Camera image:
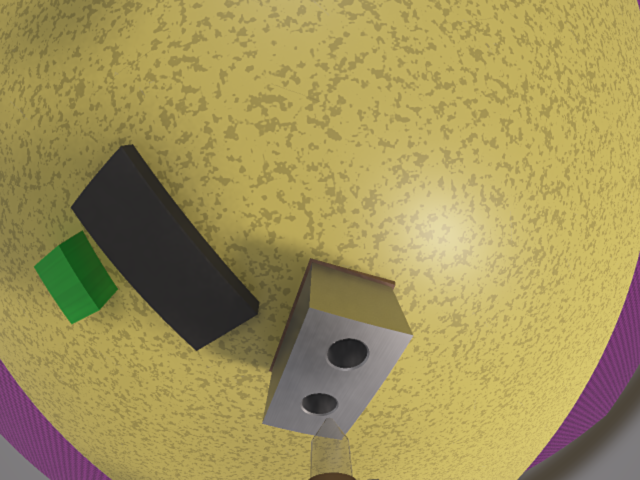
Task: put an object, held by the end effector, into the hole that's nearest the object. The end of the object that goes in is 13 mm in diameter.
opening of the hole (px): (319, 405)
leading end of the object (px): (329, 420)
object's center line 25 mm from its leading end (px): (331, 473)
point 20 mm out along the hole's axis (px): (319, 444)
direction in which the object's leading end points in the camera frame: [0.00, -0.18, 0.98]
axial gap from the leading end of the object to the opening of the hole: 12 mm
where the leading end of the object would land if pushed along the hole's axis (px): (328, 397)

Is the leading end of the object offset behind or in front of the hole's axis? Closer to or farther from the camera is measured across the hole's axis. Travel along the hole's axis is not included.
in front

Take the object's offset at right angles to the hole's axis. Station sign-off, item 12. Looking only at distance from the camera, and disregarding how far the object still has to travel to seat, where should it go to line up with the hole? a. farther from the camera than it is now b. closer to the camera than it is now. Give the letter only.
a

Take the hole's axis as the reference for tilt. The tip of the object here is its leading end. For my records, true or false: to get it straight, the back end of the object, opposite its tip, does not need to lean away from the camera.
False

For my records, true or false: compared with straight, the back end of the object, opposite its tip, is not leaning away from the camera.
True
